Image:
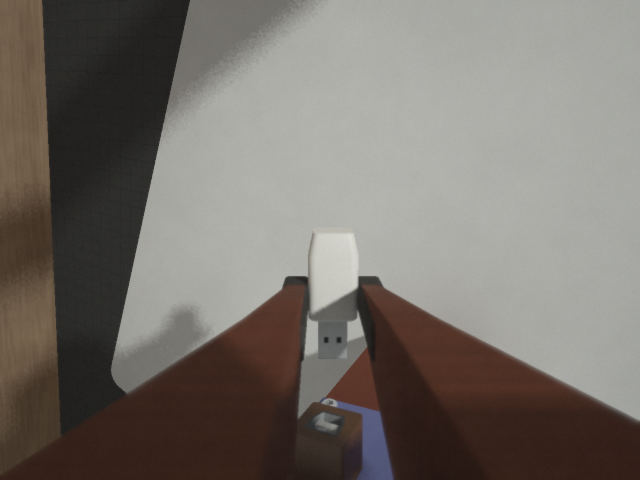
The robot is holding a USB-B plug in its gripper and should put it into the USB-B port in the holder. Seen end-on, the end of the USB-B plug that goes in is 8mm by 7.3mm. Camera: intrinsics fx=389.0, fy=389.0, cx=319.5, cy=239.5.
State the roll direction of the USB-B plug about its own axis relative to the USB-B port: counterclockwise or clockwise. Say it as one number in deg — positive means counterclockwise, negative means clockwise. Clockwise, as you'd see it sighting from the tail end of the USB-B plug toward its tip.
26
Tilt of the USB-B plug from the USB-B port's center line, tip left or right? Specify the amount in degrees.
Left, 1°
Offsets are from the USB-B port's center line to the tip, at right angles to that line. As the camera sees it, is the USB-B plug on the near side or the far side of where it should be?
the far side
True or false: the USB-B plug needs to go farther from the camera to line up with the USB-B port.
False
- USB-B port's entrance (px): (326, 422)
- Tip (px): (332, 353)
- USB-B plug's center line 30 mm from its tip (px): (332, 250)
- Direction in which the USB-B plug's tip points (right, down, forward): [0.00, 0.98, 0.18]
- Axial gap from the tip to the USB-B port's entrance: 19.3 mm
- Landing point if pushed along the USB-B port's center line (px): (333, 414)
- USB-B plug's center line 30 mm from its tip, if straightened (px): (330, 249)
